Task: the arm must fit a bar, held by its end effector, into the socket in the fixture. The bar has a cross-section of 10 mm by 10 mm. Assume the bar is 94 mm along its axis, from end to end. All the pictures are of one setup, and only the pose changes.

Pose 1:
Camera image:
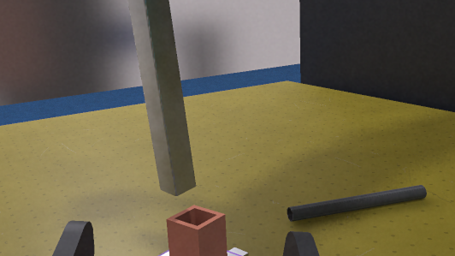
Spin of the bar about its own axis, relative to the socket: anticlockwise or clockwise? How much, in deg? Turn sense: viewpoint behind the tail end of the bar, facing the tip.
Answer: 7.9° clockwise
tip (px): (178, 187)

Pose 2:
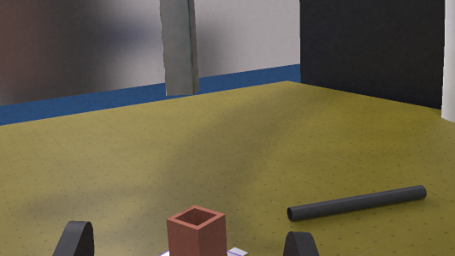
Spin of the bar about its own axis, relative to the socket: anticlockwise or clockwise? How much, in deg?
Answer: 30.1° anticlockwise
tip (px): (183, 92)

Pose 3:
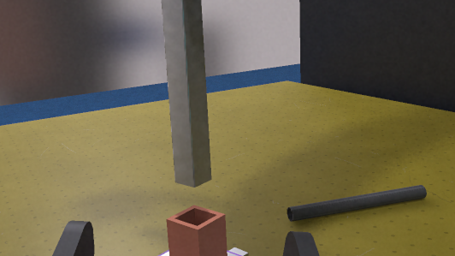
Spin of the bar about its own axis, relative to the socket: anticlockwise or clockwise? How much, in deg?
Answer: 0.0°
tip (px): (193, 180)

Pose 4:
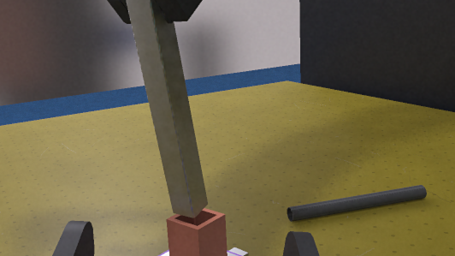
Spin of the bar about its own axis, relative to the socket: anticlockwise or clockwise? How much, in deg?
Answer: 6.3° anticlockwise
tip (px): (190, 208)

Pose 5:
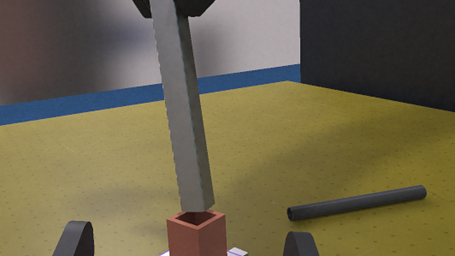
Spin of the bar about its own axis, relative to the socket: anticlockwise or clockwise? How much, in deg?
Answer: 18.3° anticlockwise
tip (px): (198, 207)
